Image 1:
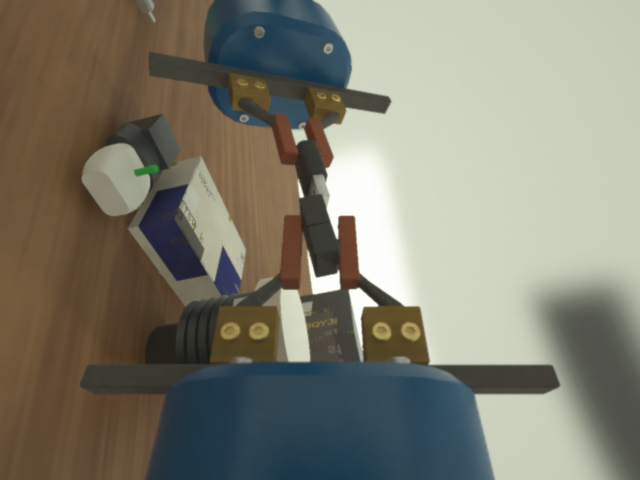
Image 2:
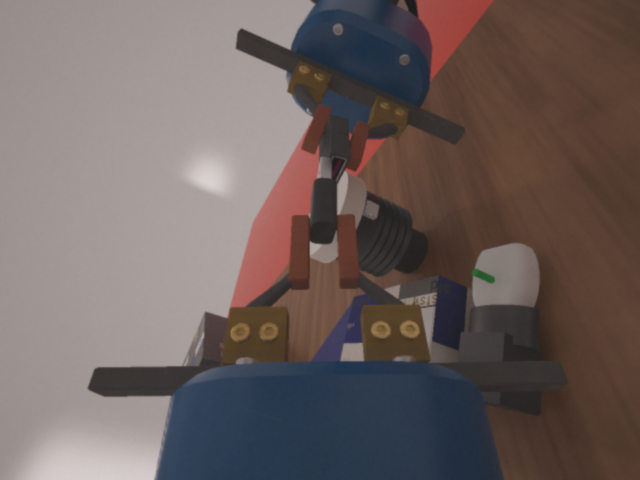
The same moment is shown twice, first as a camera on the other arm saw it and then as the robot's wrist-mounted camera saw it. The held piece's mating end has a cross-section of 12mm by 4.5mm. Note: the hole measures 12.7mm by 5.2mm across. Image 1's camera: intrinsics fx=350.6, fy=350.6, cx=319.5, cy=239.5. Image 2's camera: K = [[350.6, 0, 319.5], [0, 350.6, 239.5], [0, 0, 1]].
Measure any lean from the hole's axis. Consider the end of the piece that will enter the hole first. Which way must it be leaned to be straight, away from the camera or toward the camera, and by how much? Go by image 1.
Away from the camera, 2°
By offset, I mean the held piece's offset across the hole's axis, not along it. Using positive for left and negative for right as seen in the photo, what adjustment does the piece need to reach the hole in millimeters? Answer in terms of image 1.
+4.3 mm
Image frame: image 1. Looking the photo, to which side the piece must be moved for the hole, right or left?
Left
